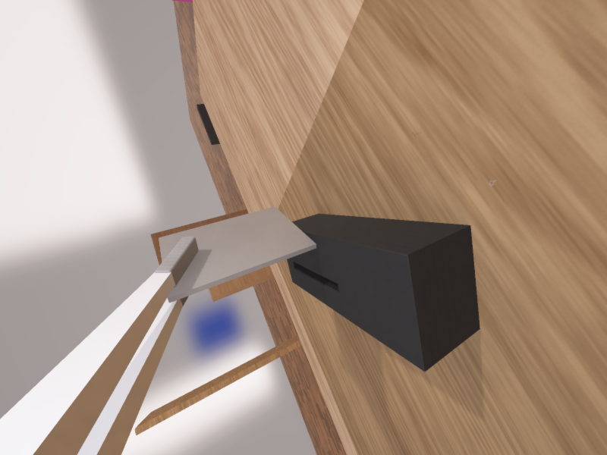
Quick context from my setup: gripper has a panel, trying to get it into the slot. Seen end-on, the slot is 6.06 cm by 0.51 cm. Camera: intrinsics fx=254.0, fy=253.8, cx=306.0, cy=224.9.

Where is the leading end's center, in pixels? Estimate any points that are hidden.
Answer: (293, 224)

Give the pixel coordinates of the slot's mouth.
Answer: (311, 274)

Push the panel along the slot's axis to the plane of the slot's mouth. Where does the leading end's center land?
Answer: (293, 224)

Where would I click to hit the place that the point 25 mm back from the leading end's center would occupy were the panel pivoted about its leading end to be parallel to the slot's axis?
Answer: (257, 235)

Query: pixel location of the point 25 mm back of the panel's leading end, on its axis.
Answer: (257, 235)

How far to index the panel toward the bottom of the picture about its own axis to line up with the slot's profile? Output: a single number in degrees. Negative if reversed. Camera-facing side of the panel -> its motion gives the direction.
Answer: -22

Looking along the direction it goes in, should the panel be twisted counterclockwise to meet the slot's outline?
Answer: Yes.

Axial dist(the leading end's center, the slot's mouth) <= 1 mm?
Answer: yes

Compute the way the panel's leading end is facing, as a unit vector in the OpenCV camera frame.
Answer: [0.86, -0.28, 0.42]

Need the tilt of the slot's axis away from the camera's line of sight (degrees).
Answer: 68 deg
